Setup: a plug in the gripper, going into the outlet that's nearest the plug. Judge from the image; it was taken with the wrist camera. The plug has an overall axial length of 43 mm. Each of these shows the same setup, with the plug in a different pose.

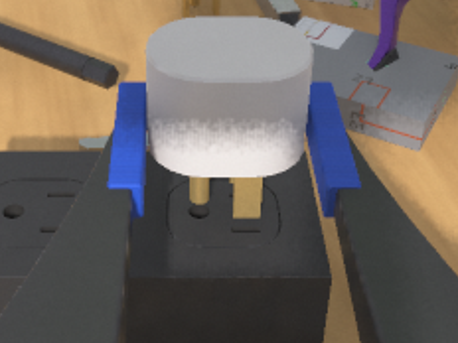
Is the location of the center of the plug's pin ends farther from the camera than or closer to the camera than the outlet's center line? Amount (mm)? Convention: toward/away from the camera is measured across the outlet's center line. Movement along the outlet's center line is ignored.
0.0 mm

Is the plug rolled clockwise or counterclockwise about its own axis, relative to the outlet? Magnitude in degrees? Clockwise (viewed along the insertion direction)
0 degrees
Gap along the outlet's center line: 3.9 mm

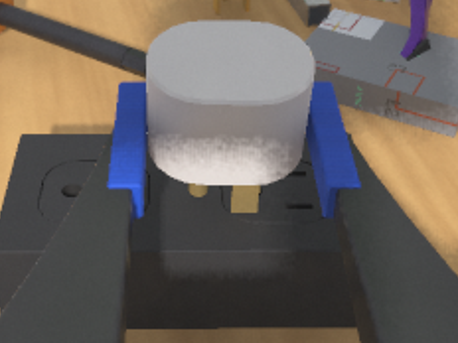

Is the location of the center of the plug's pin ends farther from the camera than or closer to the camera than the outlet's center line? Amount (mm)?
4.9 mm closer

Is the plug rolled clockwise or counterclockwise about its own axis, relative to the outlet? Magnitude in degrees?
1 degree clockwise
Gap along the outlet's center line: 2.5 mm

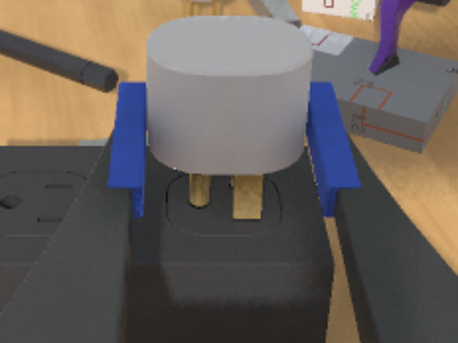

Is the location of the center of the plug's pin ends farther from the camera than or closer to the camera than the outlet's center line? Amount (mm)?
0.2 mm closer

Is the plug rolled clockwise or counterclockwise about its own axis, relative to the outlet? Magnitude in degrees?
0 degrees
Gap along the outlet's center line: 0.3 mm

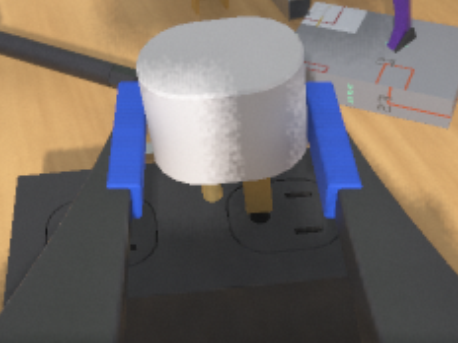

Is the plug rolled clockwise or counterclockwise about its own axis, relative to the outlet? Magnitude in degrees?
5 degrees clockwise
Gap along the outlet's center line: 7.4 mm
